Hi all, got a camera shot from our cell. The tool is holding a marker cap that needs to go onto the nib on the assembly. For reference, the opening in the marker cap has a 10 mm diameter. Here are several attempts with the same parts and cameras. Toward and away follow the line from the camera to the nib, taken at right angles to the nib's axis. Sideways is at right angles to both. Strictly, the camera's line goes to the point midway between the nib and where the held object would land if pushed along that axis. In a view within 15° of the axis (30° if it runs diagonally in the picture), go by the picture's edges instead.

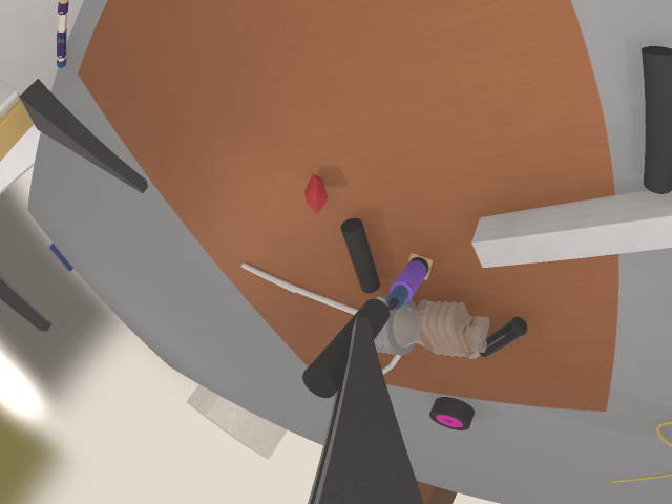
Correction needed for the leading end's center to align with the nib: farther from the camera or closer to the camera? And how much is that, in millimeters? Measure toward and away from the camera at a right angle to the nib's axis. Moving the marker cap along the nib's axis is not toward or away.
0.0 mm
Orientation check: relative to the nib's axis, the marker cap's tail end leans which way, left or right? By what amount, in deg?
0.0°
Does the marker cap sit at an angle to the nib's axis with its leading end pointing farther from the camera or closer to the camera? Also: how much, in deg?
0.0°
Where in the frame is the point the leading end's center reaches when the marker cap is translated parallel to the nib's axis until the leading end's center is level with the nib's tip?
[383, 302]

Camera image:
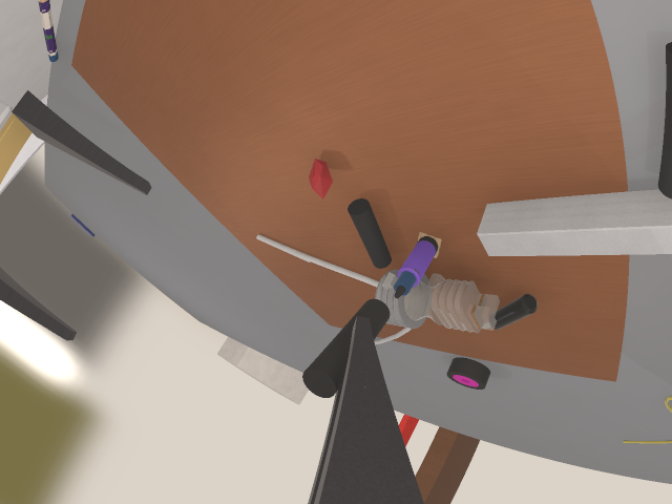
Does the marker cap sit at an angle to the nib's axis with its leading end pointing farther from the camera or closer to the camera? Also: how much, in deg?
Farther, 10.4°
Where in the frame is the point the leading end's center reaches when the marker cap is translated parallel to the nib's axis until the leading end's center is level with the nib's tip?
[389, 292]

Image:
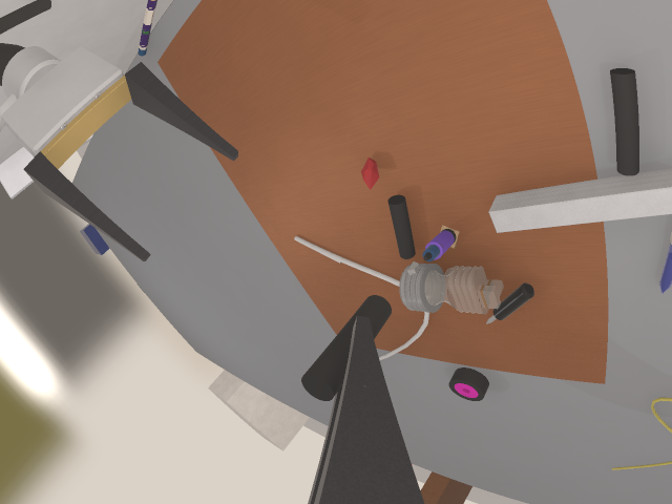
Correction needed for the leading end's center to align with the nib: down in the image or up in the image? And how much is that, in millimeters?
Down, 1.3 mm
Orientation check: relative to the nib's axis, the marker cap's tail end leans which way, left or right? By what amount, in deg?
Right, 3.6°
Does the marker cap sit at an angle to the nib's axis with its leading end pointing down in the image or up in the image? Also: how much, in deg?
Up, 7.1°
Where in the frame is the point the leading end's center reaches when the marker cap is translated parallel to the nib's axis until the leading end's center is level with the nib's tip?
[429, 257]

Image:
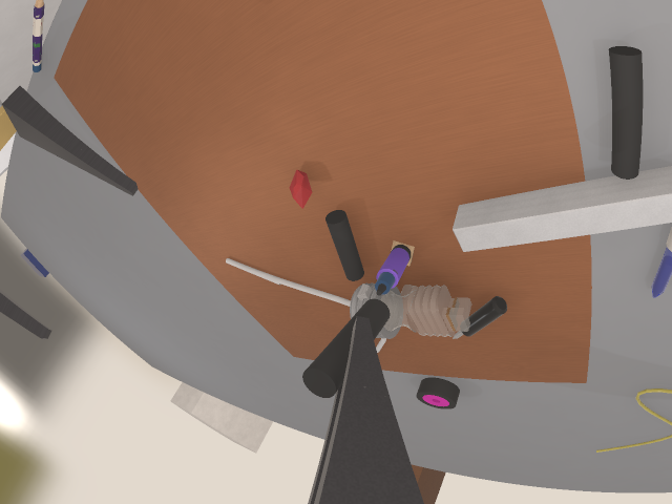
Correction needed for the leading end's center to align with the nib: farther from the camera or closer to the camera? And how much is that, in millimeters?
Farther, 3.5 mm
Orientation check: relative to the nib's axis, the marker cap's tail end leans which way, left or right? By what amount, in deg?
Left, 5.4°
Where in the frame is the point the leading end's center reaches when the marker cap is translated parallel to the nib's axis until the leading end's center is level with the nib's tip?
[387, 291]

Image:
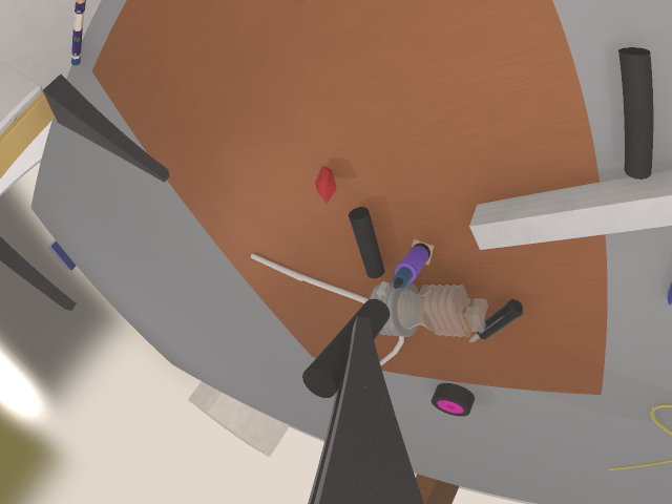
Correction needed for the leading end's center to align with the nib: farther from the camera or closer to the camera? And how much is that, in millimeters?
0.0 mm
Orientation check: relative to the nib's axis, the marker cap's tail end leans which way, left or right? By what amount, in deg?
0.0°
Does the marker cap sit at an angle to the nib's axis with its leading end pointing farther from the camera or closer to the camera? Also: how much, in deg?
0.0°
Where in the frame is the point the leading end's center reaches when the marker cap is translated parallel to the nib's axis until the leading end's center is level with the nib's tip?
[395, 286]

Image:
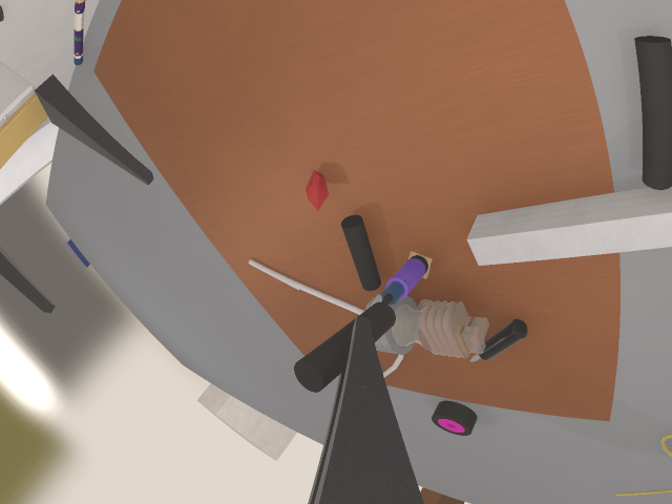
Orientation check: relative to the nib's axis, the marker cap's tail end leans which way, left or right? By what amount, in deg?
Left, 5.0°
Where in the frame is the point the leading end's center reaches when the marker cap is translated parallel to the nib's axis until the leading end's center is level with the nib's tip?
[390, 306]

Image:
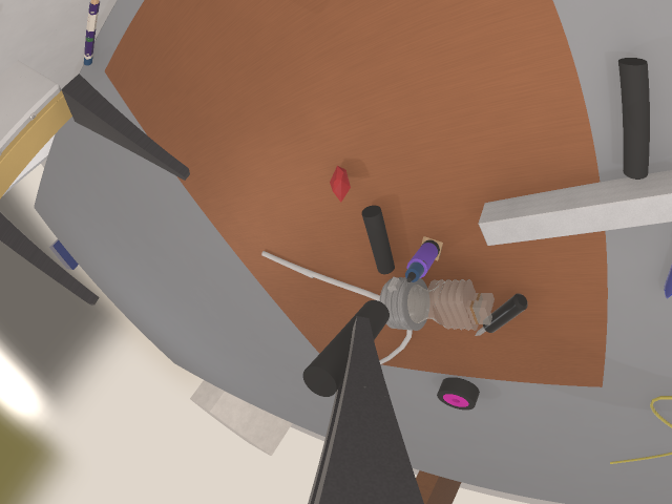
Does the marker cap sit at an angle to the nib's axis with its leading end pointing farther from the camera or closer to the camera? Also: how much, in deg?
Farther, 1.6°
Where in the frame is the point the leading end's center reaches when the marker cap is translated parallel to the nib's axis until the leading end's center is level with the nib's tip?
[402, 277]

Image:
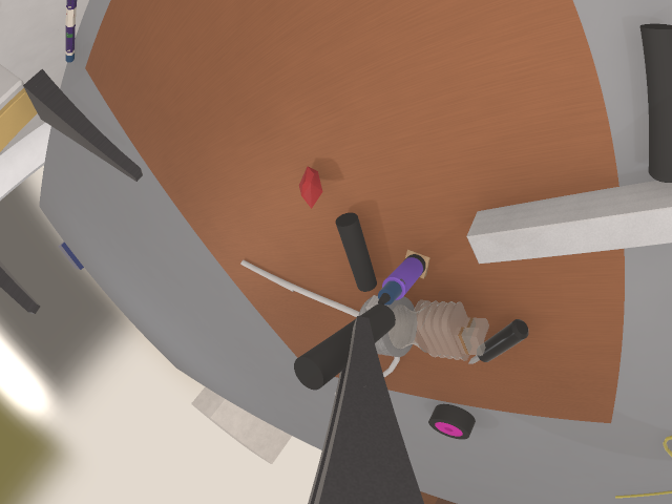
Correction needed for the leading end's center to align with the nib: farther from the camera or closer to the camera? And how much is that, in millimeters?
Closer, 3.7 mm
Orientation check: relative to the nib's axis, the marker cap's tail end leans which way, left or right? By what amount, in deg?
Left, 6.9°
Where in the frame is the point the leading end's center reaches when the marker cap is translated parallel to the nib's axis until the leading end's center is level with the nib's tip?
[384, 315]
